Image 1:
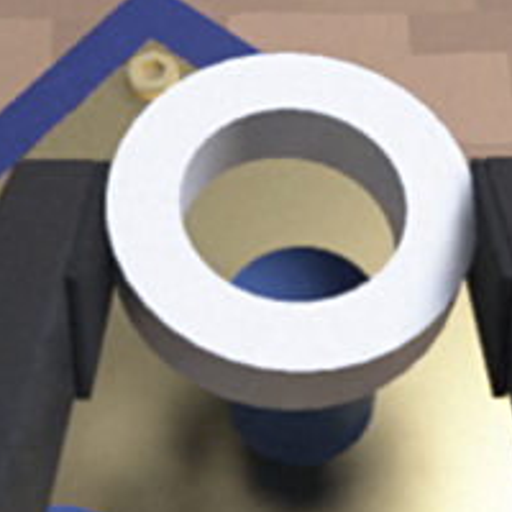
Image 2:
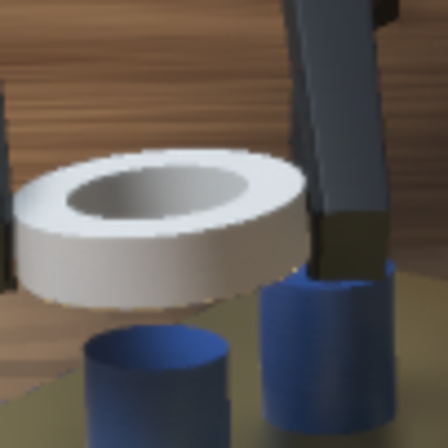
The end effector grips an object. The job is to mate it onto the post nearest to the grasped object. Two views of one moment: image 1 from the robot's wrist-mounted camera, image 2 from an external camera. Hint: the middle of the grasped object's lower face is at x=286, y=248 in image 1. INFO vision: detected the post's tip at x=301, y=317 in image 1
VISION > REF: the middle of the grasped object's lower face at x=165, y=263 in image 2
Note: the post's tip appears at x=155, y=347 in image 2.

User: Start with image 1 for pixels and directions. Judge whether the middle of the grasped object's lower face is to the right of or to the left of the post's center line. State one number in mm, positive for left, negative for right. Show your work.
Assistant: Bottom at x=286, y=248, post at x=301, y=317
Gap along the axis ≈ 11.0 mm
Pushed straight on, it lands at x=287, y=301
Its miss has a component of 14.7 px left
Scale that way ≈ 9.47 px/mm
Offset = 14.7 / 9.47 = 1.6 mm
Answer: 1.6
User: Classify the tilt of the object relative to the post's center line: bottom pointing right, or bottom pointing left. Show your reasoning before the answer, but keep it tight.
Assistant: Bottom at x=286, y=248
10 mm back along its center line: x=294, y=195
If it were straight, that would be at x=286, y=194
The difference has a component of 8.3 px right
At about 10.74 px/mm, that's 8.3 / 10.74 = 0.8 mm
Its top leans asin(0.8 / 10) = 5° that way, so its bottom points left
Answer: Left
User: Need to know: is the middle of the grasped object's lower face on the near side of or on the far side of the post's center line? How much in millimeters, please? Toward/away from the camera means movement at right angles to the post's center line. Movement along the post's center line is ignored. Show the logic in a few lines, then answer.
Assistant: Image 1: bottom at x=286, y=248, post at x=301, y=317
Image 2: bottom at x=165, y=263, post at x=155, y=347
Let g be the gap along the axis, d the offset away from image 1's camera, and s the offset to the right in image 1
s ≈ -1.6 mm
In image 1 it looks 6.7 mm out along the axis: 0.46 g + 0.89 d + 0.01 s = 6.7
In image 2 it looks 9.9 mm out along the axis: 0.95 g - 0.32 d - 0.02 s = 9.9
Solving: g = 11.0 mm, d = 1.9 mm
Answer: Far side, 1.9 mm
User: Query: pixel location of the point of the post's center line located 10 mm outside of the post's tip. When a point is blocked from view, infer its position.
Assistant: x=302, y=270
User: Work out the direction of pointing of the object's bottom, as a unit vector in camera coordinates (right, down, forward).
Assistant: [-0.06, 0.51, 0.86]
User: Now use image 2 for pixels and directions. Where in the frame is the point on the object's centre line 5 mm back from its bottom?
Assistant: x=161, y=223
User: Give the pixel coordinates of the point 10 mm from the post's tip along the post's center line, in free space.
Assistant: x=152, y=267
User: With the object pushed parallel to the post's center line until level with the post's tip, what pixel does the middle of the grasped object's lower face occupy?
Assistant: x=169, y=351
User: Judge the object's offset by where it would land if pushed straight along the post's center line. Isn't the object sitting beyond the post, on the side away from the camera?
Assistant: No
